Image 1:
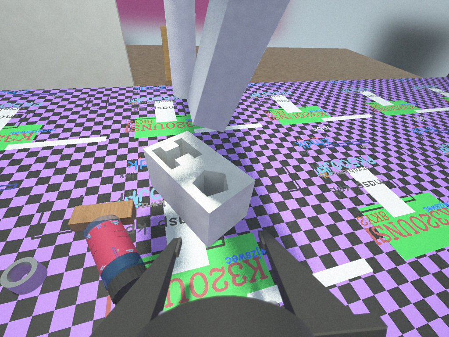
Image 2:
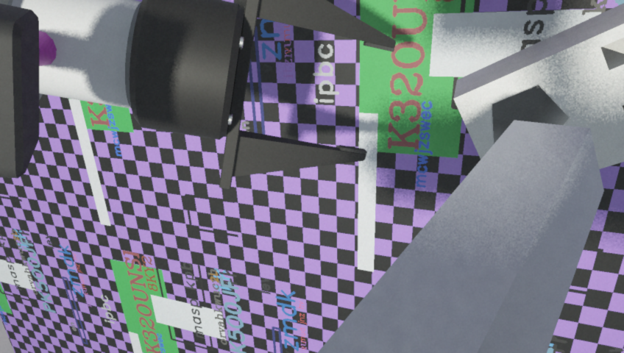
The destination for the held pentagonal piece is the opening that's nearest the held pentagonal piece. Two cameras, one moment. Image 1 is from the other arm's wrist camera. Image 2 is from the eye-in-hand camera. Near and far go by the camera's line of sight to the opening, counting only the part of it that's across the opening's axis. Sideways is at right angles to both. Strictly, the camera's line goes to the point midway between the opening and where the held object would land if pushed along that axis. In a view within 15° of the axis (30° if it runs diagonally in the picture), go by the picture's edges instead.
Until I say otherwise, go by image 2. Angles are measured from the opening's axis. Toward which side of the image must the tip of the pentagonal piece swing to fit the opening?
Left
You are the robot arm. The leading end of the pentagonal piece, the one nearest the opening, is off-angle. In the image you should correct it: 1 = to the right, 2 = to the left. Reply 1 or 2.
2
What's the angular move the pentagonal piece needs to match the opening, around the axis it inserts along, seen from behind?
25 degrees counterclockwise
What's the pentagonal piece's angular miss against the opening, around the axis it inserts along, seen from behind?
25 degrees clockwise
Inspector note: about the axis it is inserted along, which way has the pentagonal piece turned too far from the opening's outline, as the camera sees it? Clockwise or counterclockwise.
clockwise
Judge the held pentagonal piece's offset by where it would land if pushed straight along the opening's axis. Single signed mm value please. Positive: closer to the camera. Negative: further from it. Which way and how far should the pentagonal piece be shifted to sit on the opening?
-5.5
